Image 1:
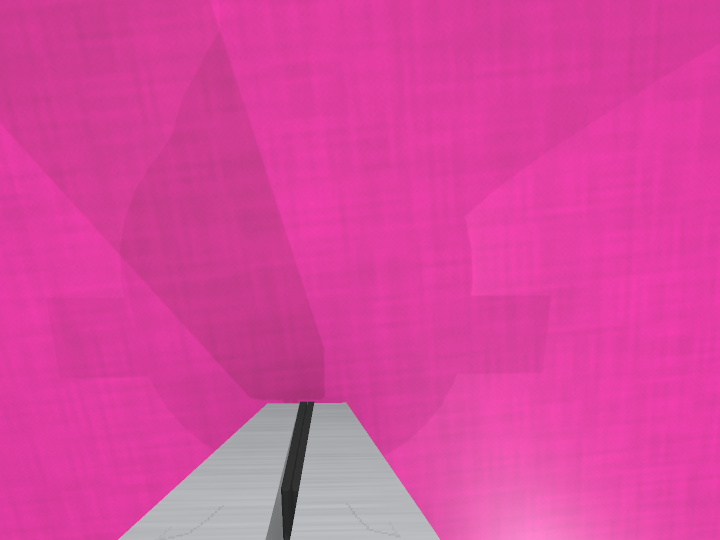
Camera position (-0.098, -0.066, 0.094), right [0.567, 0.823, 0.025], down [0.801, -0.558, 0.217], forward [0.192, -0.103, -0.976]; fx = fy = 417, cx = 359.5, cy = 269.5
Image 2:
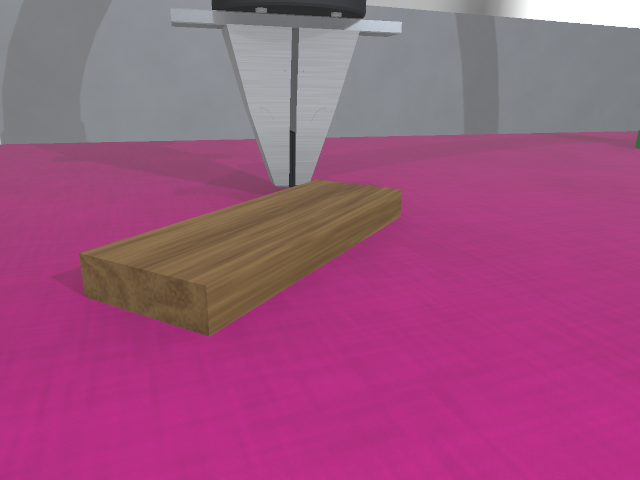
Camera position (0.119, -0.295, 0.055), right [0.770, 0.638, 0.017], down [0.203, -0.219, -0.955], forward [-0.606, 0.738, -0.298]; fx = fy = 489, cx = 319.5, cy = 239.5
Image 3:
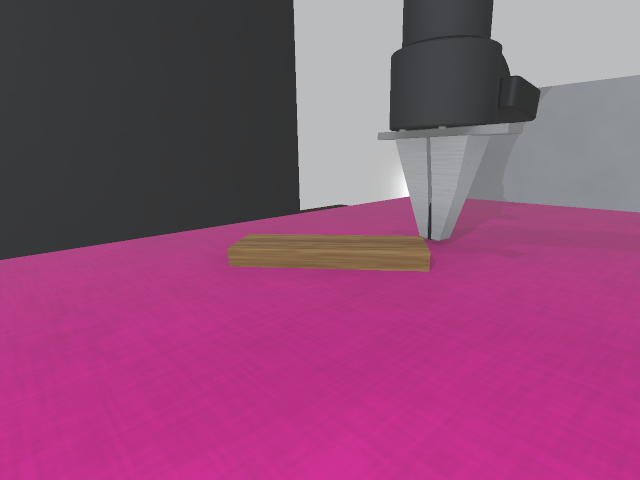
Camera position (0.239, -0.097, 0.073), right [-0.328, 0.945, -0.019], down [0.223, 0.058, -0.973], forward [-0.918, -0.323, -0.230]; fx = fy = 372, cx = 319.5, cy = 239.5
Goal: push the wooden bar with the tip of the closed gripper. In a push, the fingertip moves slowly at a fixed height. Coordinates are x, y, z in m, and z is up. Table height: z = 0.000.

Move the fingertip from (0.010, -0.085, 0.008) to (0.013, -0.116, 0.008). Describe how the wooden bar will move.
It slides along with almost no turn.
